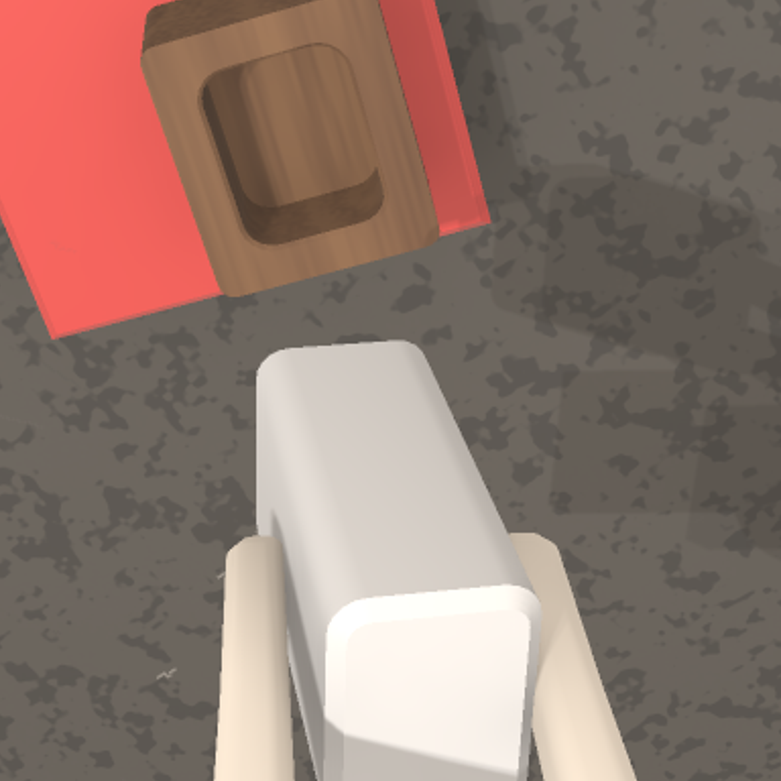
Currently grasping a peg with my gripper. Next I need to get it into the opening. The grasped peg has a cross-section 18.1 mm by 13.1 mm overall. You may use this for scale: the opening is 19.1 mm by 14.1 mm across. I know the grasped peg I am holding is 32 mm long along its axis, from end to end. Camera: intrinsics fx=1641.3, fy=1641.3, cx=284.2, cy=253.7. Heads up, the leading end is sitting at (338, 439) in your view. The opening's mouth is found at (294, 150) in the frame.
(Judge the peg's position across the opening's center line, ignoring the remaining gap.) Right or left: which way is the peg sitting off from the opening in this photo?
right
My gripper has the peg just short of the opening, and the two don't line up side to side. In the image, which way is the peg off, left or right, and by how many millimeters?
Right, 1.3 mm
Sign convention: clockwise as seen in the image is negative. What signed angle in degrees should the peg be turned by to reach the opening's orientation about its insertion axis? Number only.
16
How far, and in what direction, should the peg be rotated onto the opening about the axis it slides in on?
16 degrees counterclockwise
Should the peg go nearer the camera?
Yes
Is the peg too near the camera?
No
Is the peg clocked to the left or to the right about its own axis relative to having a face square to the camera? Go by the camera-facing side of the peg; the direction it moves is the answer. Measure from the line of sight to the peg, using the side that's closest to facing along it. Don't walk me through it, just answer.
Right
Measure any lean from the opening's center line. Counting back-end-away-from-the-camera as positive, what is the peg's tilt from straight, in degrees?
-2 degrees
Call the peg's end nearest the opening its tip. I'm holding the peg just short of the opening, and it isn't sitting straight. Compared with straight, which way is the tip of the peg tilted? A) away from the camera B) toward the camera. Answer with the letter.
A
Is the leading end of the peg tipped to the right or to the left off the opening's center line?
Left
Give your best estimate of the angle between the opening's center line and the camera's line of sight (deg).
25°
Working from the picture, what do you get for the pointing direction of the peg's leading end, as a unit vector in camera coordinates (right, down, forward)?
[-0.15, -0.43, 0.89]
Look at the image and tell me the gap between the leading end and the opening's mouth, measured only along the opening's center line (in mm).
36.3 mm
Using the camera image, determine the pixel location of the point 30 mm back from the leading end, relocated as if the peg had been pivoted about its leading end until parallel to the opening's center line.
(367, 718)
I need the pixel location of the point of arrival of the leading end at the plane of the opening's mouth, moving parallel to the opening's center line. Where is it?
(315, 225)
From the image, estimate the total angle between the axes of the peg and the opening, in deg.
7°
